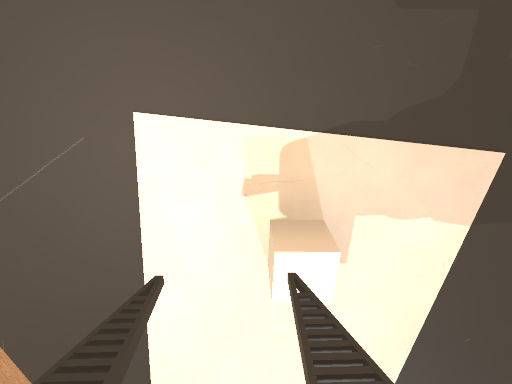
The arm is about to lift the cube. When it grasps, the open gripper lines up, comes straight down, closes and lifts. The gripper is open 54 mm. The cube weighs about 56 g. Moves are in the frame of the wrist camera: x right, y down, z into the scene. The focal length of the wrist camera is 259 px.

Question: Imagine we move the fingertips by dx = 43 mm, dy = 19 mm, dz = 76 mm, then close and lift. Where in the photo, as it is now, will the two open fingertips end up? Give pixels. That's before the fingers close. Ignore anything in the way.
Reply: [259, 270] and [333, 268]

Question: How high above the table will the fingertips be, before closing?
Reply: 15 mm

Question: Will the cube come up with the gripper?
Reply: Yes

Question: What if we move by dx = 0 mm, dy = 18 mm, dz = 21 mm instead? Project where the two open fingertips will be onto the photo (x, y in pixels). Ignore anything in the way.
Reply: [178, 299] and [282, 296]

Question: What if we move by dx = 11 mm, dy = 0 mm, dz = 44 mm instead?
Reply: [208, 254] and [297, 252]

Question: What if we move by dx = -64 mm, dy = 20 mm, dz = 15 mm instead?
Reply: [45, 308] and [155, 306]

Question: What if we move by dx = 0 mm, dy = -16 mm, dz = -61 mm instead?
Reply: [57, 299] and [323, 293]
